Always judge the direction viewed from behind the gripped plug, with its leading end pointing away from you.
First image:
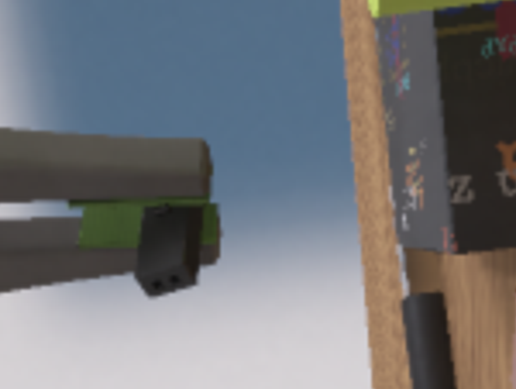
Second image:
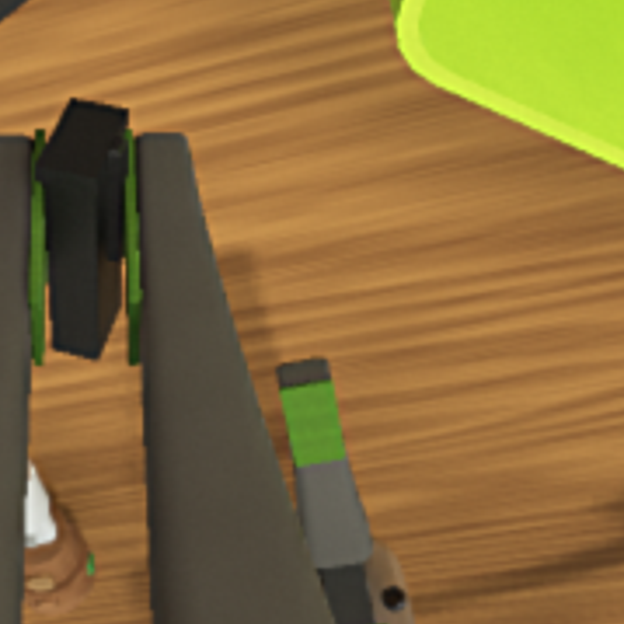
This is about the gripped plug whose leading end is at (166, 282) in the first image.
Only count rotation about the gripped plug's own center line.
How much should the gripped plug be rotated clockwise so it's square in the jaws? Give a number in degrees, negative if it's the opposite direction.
-19
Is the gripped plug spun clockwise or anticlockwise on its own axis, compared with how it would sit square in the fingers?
clockwise
